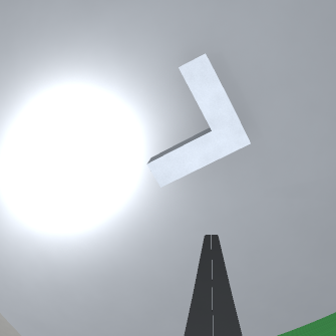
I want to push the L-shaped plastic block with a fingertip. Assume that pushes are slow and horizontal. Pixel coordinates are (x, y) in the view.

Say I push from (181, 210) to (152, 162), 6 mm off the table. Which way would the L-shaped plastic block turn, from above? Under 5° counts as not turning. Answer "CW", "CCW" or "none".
CW
